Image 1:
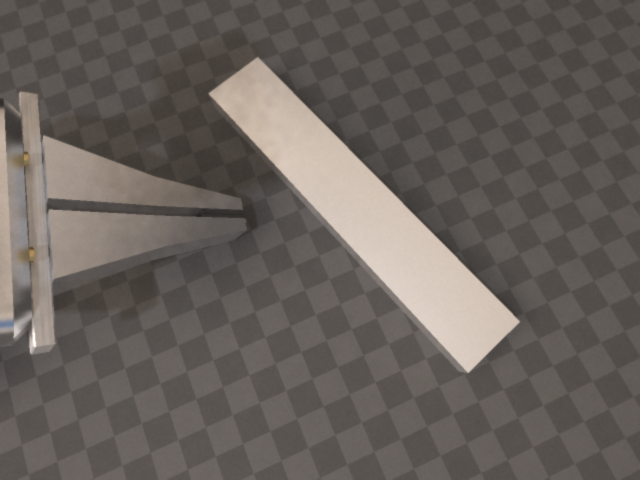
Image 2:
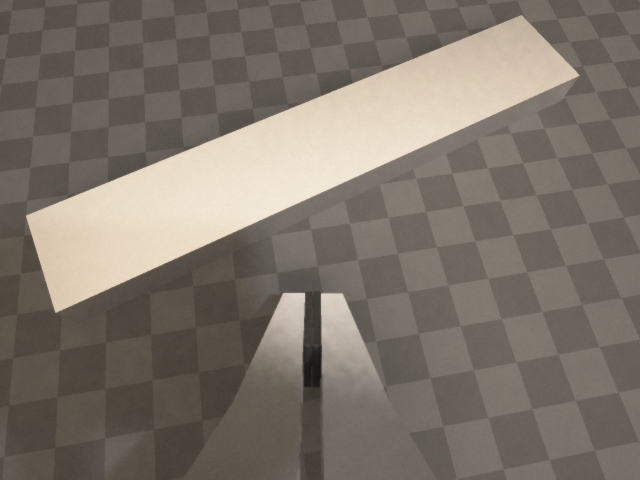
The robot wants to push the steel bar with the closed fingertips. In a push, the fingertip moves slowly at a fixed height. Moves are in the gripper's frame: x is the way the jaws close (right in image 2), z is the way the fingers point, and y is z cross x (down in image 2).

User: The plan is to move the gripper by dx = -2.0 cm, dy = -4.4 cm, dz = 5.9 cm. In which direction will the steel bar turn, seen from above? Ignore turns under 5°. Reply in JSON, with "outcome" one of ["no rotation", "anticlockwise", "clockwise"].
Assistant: {"outcome": "clockwise"}
